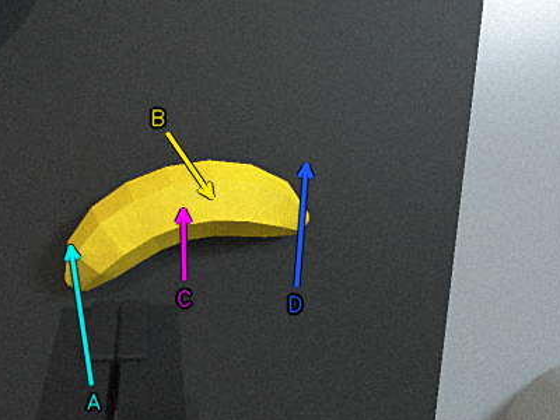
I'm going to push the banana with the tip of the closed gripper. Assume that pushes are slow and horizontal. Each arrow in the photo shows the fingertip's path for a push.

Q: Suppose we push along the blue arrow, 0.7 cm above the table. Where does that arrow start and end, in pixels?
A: From (296, 285) to (306, 165)

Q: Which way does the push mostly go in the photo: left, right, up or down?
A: up

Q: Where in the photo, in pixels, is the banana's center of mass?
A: (179, 215)

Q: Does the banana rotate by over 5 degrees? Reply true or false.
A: true
